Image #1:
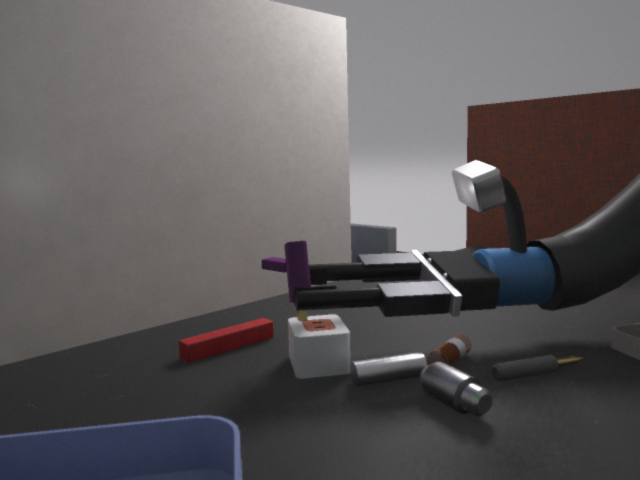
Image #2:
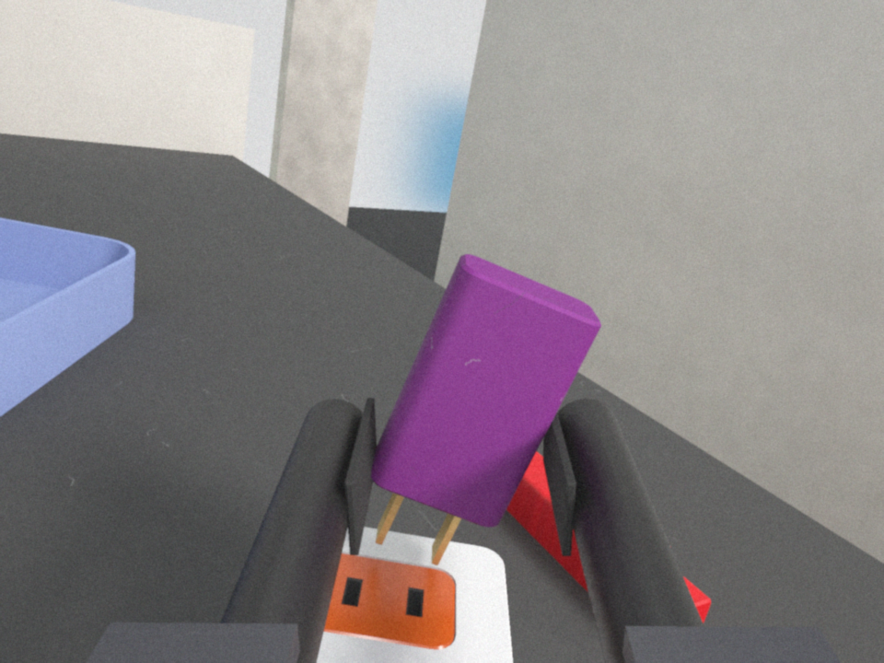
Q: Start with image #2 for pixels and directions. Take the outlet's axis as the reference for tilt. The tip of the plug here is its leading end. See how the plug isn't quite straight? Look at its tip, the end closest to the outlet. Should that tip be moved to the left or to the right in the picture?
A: Right
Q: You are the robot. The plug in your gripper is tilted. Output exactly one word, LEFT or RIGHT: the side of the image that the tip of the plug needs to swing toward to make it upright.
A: RIGHT
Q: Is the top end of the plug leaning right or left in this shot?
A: Right.
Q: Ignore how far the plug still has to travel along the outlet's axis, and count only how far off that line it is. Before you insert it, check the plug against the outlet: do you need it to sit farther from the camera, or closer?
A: Closer
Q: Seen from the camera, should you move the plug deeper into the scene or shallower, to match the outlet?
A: Shallower
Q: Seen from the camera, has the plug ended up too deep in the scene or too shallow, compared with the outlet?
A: Too deep
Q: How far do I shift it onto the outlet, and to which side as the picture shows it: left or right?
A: 2.7 mm to the left
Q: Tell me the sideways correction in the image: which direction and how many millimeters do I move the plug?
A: Left, 2.7 mm
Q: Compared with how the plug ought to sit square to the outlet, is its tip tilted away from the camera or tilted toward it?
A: Toward it
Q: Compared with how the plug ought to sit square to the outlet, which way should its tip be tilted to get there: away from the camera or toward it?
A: Away from the camera
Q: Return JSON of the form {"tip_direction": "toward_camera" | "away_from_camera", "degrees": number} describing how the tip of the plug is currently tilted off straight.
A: {"tip_direction": "toward_camera", "degrees": 2.4}
